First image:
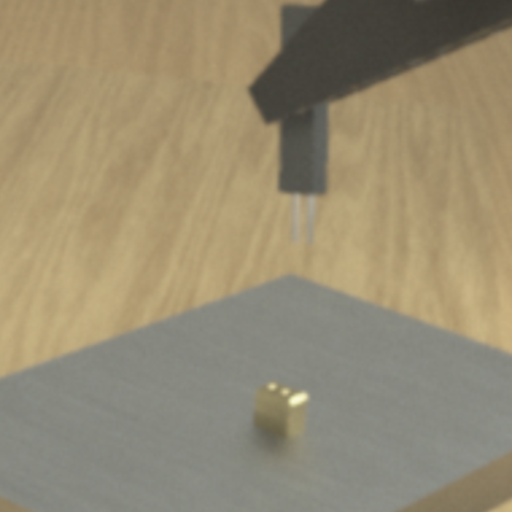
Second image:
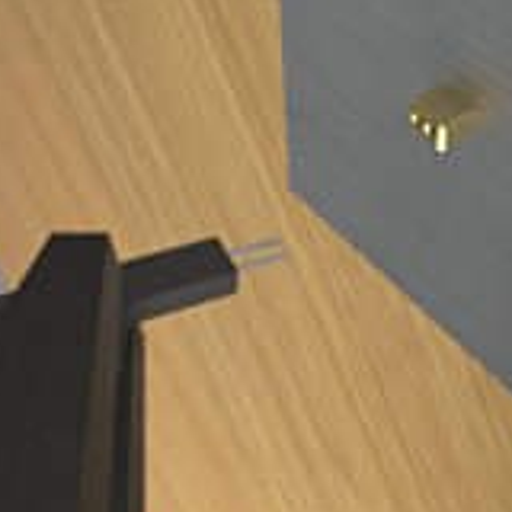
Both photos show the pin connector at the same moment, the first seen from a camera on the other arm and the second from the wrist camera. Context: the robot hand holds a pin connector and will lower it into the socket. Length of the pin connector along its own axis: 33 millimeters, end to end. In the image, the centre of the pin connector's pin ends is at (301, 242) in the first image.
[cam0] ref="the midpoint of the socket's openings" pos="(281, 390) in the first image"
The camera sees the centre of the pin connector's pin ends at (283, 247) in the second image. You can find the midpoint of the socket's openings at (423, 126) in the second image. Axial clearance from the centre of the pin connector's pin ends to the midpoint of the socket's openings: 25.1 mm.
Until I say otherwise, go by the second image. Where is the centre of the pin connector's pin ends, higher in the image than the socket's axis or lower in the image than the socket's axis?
Lower

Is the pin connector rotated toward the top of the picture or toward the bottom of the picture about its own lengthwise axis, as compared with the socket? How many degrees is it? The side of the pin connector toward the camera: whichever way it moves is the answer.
Can't tell exactly from this view: somewhere between 5 deg up and 24 deg down. I'd look again from closer, or from another side.
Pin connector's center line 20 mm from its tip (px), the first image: (304, 100)

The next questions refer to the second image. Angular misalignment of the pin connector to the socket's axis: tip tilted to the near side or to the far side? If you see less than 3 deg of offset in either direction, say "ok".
ok
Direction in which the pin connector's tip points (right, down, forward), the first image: [-0.02, 0.98, 0.21]
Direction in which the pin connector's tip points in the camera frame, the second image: [0.85, -0.24, 0.46]
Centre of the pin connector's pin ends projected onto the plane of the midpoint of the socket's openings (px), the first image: (287, 403)

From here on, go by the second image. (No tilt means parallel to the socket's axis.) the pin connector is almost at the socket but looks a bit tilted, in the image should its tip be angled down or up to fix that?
its tip should be angled up.

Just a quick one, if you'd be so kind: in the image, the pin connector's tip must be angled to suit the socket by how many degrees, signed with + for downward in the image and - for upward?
-13°
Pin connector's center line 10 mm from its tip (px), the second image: (202, 271)
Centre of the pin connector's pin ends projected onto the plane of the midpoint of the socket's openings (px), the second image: (439, 157)
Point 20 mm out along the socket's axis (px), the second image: (300, 194)

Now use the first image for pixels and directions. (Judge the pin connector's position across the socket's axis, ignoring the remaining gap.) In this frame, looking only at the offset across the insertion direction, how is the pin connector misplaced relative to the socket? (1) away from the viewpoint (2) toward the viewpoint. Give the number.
2

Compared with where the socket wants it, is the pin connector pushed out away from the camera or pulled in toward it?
Pulled in
